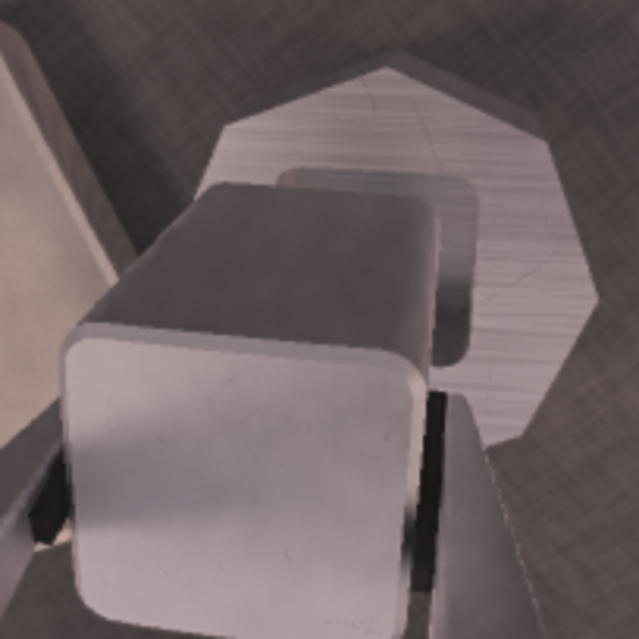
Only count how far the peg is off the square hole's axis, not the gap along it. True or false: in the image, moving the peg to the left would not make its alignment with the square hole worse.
False
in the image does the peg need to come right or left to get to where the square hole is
right
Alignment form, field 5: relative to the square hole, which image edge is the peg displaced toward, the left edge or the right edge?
Left edge
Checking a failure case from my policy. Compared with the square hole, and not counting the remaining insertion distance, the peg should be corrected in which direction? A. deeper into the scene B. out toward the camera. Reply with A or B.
A
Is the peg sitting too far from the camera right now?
No
